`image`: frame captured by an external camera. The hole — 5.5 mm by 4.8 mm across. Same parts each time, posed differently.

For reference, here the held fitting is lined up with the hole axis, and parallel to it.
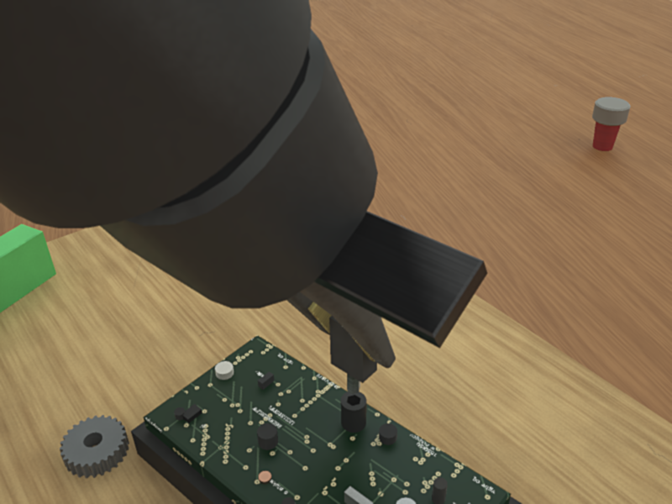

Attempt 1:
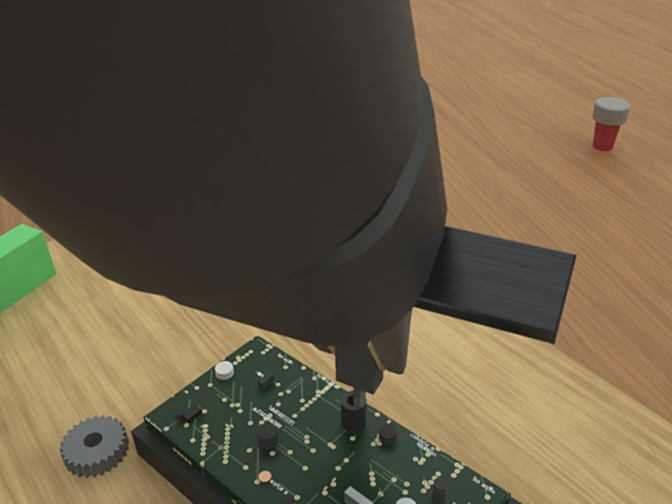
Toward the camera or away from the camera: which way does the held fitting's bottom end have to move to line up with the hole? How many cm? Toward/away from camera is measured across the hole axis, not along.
Away, 0.32 cm

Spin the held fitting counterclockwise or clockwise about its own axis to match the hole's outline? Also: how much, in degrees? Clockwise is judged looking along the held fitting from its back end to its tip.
Clockwise, 13°

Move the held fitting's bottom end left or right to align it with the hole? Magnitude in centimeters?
Left, 0.20 cm

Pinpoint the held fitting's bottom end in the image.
(359, 402)

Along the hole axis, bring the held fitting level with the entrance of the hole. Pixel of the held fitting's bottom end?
(359, 407)

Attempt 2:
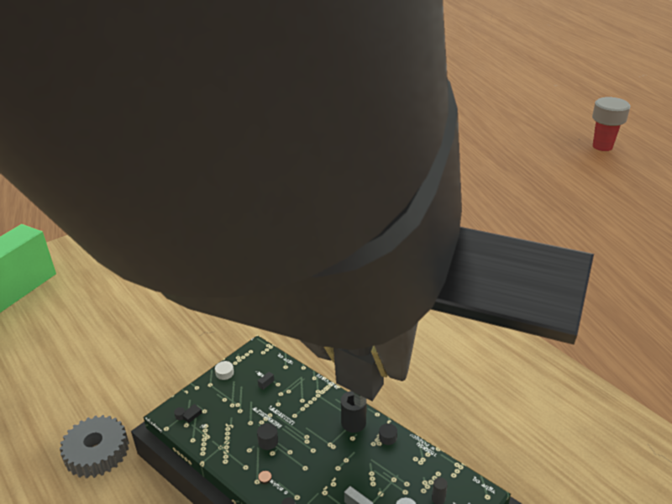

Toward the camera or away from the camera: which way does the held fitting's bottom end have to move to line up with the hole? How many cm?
Away, 0.31 cm

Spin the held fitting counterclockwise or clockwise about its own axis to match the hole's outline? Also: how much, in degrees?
Clockwise, 9°

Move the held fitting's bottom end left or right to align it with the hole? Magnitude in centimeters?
Left, 0.24 cm

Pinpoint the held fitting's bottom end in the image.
(360, 401)

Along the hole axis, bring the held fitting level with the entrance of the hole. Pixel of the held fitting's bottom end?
(360, 406)

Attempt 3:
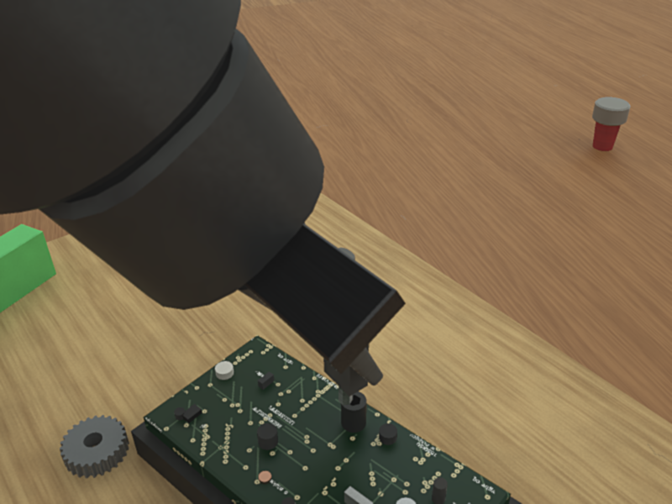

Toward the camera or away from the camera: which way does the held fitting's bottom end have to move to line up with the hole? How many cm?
Away, 0.39 cm

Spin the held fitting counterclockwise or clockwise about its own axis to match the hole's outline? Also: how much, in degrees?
Counterclockwise, 12°

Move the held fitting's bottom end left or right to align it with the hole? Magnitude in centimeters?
Right, 0.30 cm

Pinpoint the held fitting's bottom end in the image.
(345, 400)

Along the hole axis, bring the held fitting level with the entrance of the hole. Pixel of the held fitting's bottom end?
(345, 408)

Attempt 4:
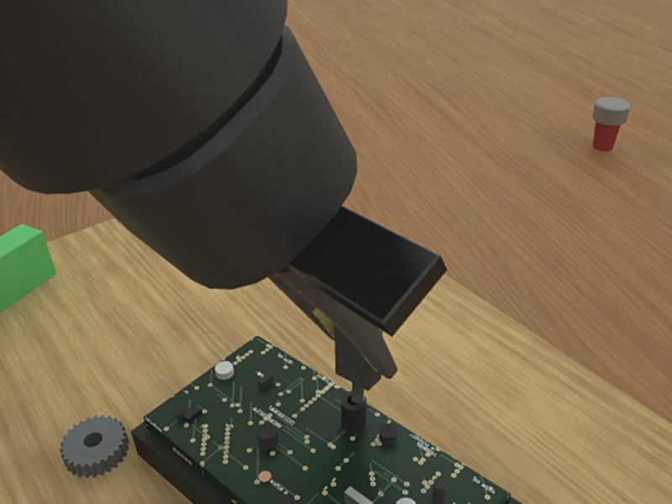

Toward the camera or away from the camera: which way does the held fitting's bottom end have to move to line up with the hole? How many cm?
Toward, 0.04 cm

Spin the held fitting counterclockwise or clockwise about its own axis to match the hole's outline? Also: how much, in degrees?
Clockwise, 2°

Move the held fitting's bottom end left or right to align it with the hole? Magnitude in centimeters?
Left, 0.17 cm

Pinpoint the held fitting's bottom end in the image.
(358, 399)

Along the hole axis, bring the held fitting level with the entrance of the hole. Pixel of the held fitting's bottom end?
(358, 399)
